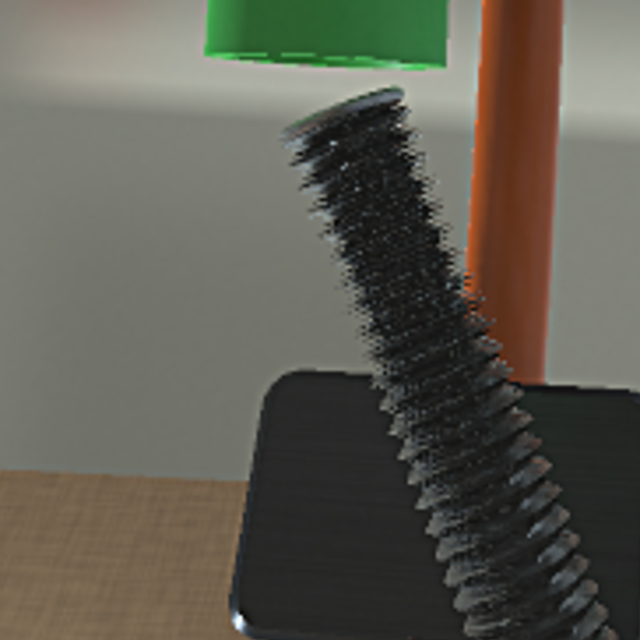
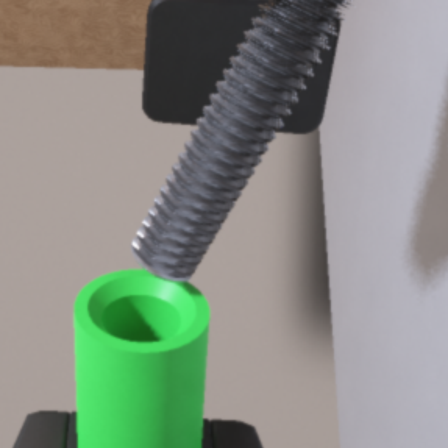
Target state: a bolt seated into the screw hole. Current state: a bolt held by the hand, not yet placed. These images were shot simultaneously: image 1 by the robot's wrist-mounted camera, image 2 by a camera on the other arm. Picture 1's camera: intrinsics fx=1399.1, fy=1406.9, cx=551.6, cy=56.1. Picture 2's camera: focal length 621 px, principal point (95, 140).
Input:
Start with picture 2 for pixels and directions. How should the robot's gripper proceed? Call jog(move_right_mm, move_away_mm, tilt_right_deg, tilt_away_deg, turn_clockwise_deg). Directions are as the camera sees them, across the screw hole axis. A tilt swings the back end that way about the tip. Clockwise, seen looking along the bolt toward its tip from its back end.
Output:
jog(-2.5, -5.7, -24, 0, 0)
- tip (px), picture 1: (340, 110)
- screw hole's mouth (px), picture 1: (326, 62)
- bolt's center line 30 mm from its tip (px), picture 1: (491, 503)
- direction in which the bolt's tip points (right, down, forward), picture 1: [-0.37, -0.93, 0.08]
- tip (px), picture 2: (160, 261)
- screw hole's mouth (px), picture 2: (141, 306)
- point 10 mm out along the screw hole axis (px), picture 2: (142, 242)
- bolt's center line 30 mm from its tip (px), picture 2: (265, 75)
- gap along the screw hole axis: 3.7 mm
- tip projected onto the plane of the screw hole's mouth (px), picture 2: (159, 283)
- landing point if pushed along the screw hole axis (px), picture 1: (342, 59)
